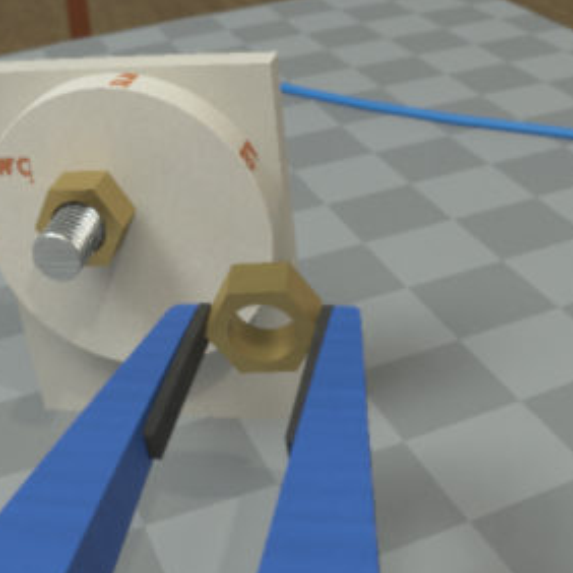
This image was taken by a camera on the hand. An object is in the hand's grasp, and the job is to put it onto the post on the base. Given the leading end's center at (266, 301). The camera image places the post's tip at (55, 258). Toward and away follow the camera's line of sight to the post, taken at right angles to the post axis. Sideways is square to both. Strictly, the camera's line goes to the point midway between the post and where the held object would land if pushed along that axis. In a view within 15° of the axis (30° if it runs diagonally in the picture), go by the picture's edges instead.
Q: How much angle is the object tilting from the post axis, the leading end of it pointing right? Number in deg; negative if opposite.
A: -8.1
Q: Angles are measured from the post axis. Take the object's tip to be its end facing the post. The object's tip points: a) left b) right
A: a
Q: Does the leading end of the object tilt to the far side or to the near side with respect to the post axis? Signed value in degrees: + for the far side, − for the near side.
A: -0.8
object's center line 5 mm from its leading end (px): (263, 324)
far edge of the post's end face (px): (46, 277)
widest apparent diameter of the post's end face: 53 px
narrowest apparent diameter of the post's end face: 42 px
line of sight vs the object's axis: 36.8 degrees
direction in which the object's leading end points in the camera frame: [-0.11, -0.52, 0.85]
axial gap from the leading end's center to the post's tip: 7 mm
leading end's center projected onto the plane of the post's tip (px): (276, 276)
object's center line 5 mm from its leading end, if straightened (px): (258, 322)
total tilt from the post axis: 8.1 degrees
